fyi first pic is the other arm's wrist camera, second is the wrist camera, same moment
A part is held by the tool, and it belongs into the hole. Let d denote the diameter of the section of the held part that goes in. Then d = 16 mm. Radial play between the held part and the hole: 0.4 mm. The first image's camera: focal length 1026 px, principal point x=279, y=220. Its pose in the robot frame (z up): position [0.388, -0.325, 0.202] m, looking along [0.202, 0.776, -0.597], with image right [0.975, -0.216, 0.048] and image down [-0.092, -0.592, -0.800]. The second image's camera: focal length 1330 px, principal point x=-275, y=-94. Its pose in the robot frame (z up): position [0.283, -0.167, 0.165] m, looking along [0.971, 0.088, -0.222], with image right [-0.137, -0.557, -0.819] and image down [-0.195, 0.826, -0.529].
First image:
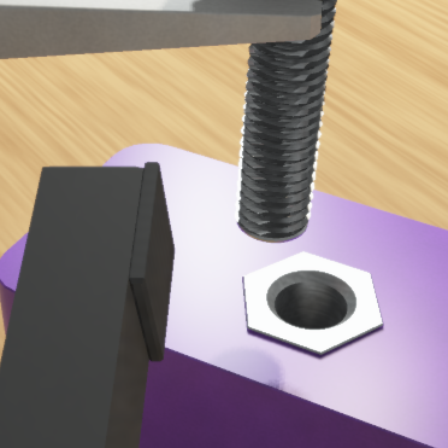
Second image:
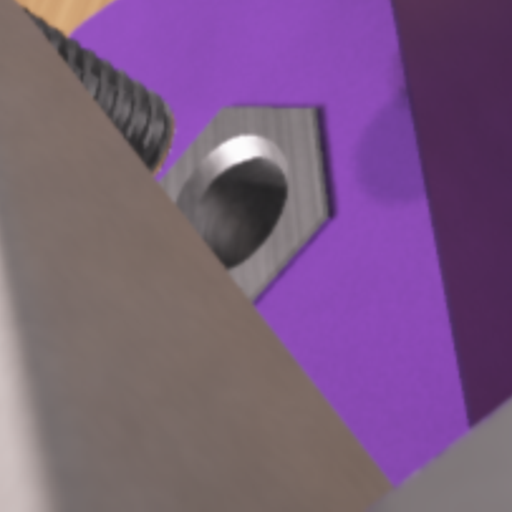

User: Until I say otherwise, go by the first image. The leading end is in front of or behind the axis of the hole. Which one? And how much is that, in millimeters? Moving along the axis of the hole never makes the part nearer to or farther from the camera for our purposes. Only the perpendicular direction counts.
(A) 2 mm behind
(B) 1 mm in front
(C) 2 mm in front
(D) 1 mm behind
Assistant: C
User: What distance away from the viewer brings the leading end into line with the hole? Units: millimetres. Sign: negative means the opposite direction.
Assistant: 2
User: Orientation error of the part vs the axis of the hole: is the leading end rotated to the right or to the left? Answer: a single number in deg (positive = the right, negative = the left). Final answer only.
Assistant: -2
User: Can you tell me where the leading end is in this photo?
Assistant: x=271, y=222
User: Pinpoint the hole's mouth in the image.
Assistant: x=311, y=298
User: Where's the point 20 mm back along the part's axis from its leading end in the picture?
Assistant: x=280, y=142
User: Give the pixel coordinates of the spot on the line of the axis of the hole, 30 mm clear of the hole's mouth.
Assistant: x=321, y=190
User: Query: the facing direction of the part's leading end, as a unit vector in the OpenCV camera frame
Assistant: [-0.09, 0.80, 0.59]
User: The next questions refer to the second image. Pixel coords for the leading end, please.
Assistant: x=132, y=153
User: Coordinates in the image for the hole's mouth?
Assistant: x=227, y=204
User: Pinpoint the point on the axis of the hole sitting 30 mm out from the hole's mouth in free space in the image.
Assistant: x=57, y=94
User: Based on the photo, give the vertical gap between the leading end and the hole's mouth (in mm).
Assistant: 23
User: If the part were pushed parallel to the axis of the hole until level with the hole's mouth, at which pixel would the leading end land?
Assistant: x=265, y=239
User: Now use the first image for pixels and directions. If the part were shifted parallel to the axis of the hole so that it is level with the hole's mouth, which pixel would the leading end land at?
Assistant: x=267, y=302
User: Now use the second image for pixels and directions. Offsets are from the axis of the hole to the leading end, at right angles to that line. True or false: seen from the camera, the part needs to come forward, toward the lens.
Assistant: False
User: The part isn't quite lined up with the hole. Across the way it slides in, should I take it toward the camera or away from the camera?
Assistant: away
